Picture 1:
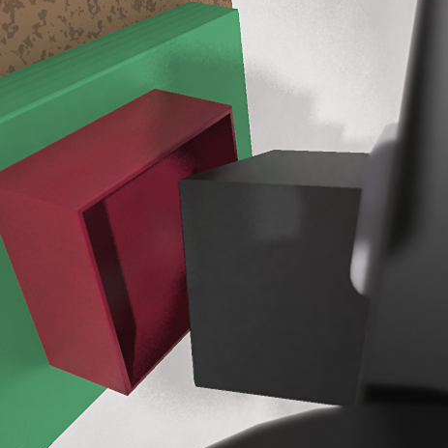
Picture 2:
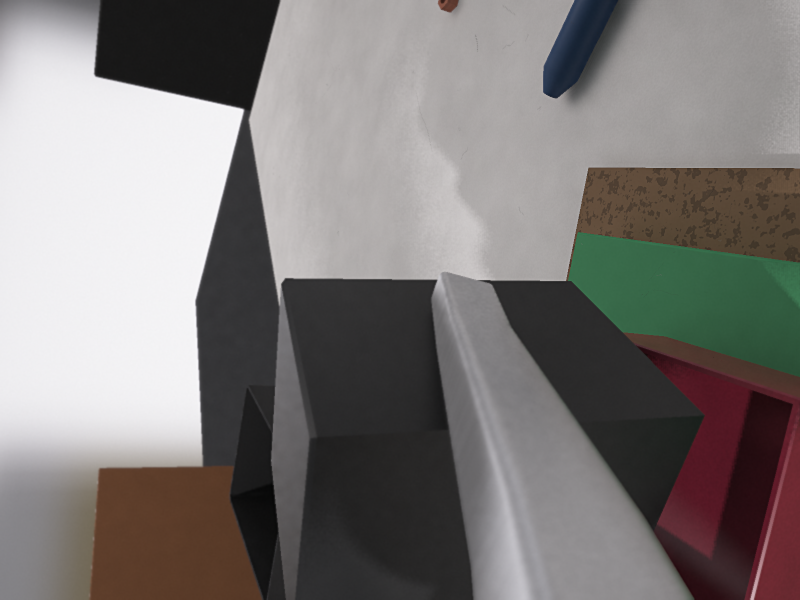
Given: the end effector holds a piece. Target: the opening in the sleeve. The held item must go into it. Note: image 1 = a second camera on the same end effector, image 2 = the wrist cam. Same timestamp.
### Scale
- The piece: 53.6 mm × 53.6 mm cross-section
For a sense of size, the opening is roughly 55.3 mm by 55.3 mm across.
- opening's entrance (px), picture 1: (182, 245)
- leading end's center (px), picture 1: (235, 255)
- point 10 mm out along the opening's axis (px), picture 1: (214, 255)
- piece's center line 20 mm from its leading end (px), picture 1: (301, 260)
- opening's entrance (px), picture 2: (651, 479)
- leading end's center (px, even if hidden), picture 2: (597, 432)
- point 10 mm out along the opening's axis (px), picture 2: (619, 480)
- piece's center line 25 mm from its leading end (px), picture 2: (501, 438)
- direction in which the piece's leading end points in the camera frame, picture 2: [0.96, 0.00, 0.27]
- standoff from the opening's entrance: 0.0092 m
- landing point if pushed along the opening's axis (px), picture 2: (627, 433)
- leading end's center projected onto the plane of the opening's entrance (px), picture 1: (208, 247)

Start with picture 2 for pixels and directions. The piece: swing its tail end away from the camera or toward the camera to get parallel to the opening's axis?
toward

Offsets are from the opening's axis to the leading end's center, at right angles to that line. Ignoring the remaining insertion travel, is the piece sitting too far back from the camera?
Yes.

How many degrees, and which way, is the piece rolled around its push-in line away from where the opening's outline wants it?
19° clockwise.

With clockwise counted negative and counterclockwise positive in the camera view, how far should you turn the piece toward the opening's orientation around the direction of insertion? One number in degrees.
+19°

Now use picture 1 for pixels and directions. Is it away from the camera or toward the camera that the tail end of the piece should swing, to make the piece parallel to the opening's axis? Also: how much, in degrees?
1° toward
